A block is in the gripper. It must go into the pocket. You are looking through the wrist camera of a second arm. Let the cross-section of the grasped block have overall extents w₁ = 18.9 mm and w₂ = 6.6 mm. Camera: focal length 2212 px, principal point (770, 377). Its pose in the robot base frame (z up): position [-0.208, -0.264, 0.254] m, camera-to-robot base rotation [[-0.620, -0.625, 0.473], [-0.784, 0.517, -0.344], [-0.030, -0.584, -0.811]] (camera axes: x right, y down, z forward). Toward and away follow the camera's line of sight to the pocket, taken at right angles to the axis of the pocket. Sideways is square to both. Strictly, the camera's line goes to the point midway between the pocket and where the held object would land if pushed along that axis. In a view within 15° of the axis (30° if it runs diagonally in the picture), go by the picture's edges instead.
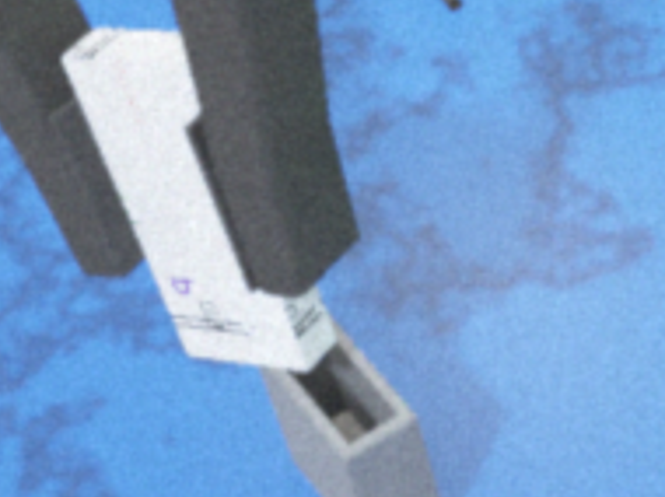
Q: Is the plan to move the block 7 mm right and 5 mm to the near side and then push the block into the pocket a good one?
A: Not yet. Swing the block's back end 20 degrees to the near side, pivoting on its bottom. Roll it 29 degrees clockwise, as seen from its back end. Then make that move, and push it straight in.

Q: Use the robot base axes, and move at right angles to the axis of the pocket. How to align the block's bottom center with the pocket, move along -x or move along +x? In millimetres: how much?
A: -x, 7 mm

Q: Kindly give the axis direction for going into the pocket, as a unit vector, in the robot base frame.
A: [0.00, 0.00, -1.00]

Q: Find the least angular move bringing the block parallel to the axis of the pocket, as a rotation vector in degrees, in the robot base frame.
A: [-4, -20, 0]
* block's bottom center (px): (263, 348)
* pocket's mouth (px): (332, 380)
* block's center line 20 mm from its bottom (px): (210, 216)
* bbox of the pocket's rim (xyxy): [267, 318, 399, 445]
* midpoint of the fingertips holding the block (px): (219, 254)
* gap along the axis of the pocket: 4 mm
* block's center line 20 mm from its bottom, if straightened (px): (226, 249)
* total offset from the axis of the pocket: 9 mm
